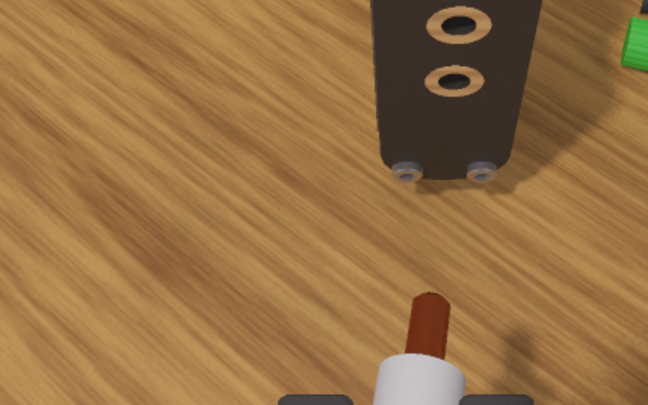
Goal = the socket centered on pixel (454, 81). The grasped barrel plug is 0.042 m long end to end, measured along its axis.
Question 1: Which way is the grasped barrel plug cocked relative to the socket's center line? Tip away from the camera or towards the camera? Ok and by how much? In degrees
Away, 12°

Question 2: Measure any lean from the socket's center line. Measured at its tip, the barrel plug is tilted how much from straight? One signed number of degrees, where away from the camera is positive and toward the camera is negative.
+12°

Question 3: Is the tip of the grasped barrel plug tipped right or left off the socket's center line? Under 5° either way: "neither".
Right

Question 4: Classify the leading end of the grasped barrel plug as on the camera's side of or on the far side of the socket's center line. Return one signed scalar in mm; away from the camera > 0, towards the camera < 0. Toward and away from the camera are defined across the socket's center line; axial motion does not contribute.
-8.0

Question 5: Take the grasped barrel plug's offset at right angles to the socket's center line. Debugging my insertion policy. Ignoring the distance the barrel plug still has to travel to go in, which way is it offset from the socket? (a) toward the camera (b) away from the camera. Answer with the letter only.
a

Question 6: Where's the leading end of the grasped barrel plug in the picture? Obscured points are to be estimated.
(432, 299)

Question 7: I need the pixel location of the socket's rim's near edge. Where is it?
(454, 73)

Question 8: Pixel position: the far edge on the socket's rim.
(454, 89)

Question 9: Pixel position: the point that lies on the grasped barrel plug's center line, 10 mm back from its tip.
(423, 368)

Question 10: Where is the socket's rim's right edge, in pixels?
(470, 81)

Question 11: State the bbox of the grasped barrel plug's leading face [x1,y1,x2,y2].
[418, 292, 445, 306]

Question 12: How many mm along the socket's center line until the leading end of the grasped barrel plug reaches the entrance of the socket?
40.4 mm

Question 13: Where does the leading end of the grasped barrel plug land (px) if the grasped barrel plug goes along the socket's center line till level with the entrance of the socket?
(427, 57)

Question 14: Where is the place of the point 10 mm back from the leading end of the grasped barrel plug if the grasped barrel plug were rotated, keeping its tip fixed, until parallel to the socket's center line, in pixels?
(433, 375)

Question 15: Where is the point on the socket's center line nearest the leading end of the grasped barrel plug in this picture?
(463, 316)
